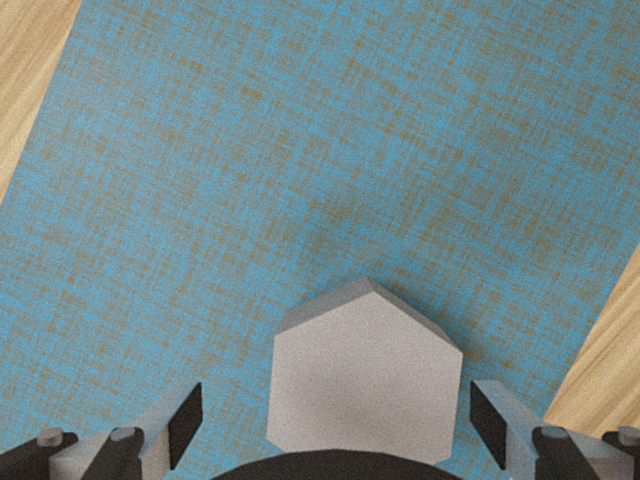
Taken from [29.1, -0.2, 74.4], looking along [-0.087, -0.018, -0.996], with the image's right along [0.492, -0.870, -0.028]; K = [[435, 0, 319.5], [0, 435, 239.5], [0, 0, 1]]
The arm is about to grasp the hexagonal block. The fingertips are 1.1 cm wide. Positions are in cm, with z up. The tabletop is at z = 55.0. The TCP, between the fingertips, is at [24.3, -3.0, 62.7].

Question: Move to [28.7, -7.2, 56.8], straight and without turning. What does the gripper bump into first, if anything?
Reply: The hexagonal block
